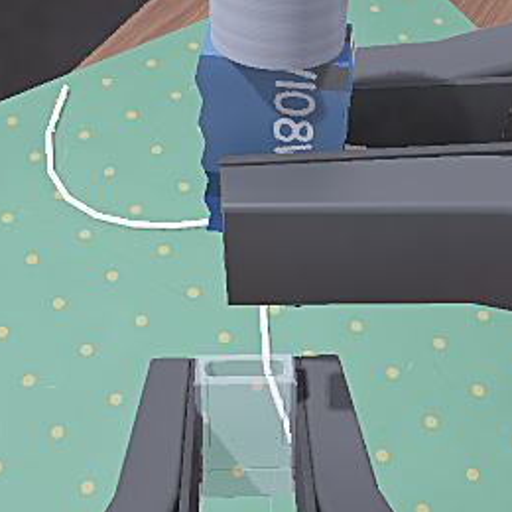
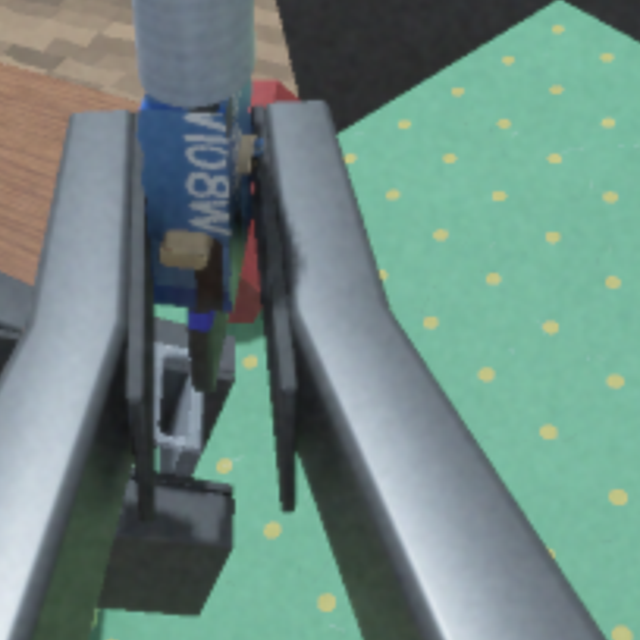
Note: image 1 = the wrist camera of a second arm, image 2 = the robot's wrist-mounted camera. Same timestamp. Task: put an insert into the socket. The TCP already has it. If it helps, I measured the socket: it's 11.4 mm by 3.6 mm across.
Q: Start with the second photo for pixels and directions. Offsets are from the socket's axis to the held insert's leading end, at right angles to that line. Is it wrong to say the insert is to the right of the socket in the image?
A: No
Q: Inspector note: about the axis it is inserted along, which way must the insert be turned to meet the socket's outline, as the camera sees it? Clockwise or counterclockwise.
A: counterclockwise
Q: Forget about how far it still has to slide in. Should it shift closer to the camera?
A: No
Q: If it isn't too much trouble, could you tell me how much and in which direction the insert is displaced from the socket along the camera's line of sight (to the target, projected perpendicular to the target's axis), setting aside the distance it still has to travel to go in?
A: 3.3 mm toward the camera
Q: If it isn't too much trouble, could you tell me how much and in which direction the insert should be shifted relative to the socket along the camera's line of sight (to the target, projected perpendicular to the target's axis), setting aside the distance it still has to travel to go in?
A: 3.3 mm away from the camera
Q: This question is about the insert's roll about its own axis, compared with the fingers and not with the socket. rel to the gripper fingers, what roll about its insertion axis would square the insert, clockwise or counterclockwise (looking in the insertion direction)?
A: counterclockwise
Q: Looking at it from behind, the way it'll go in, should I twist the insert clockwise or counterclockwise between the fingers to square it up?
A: counterclockwise
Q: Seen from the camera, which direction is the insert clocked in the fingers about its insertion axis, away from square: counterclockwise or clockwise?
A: clockwise
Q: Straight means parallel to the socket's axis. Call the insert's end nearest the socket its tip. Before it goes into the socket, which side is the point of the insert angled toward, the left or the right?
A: It's angled toward the right.
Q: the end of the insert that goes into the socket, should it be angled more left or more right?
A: left
